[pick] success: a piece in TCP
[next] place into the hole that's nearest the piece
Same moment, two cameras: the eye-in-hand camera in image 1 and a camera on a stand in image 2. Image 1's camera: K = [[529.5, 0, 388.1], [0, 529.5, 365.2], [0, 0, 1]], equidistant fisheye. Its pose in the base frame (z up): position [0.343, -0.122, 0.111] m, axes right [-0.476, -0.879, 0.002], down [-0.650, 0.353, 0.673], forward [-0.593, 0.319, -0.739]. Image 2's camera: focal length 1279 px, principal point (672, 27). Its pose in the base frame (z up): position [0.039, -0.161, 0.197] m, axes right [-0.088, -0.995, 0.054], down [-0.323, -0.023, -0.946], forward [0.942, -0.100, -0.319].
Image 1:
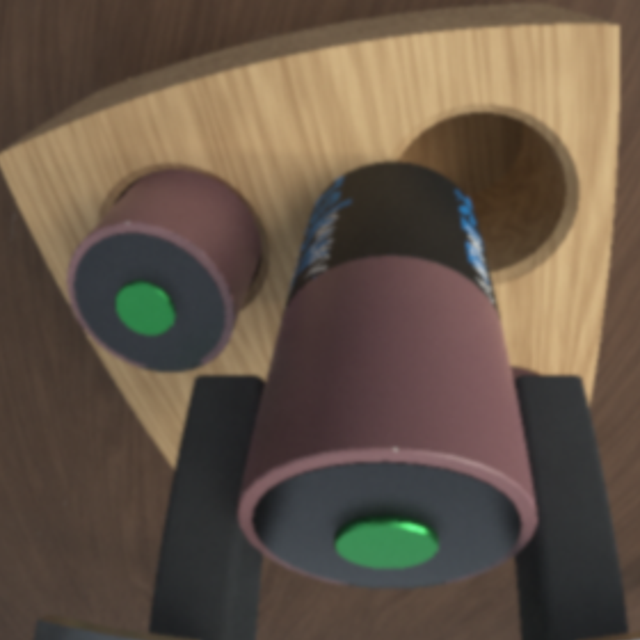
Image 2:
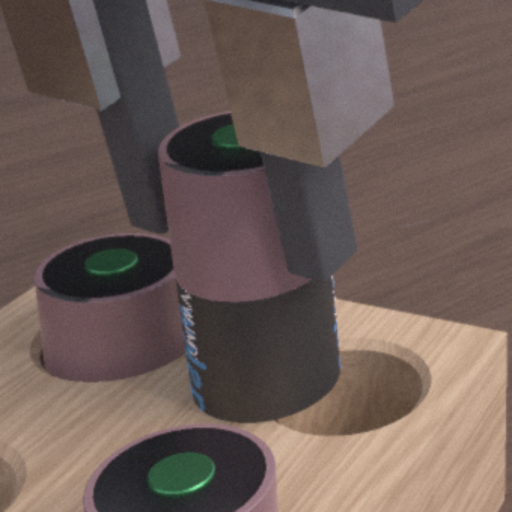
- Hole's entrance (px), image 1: (481, 202)
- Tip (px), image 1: (393, 239)
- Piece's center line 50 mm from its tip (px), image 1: (388, 457)
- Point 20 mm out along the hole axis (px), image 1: (500, 256)
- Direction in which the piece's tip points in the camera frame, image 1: [0.02, -0.71, 0.71]
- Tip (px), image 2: (267, 378)
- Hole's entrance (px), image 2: (346, 384)
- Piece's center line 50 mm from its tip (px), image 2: (245, 185)
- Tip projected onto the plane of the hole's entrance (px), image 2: (267, 382)
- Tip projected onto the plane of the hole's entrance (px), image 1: (393, 237)
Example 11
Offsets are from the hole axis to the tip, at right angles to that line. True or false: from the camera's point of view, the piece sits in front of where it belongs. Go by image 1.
False
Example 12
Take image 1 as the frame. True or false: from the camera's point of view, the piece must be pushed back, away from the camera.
False
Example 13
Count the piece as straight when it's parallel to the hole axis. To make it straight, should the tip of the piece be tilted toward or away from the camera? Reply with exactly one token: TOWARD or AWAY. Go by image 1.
AWAY
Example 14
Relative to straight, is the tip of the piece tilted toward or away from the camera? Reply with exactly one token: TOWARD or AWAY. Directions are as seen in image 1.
TOWARD
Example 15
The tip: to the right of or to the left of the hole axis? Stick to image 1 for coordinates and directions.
Left
